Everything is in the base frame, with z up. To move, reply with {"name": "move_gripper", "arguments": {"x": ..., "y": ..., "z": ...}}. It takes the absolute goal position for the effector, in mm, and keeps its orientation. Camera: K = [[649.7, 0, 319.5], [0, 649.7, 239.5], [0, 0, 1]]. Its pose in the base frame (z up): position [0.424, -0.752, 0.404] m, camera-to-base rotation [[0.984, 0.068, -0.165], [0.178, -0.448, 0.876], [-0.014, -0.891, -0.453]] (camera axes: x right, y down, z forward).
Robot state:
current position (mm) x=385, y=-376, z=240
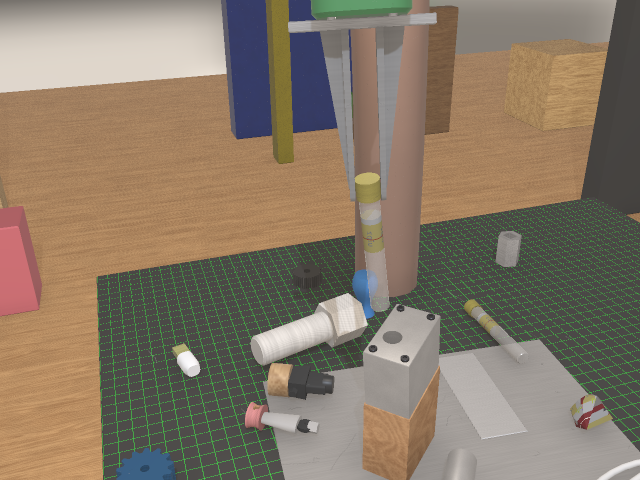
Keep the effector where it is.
{"name": "move_gripper", "arguments": {"x": 385, "y": -376, "z": 240}}
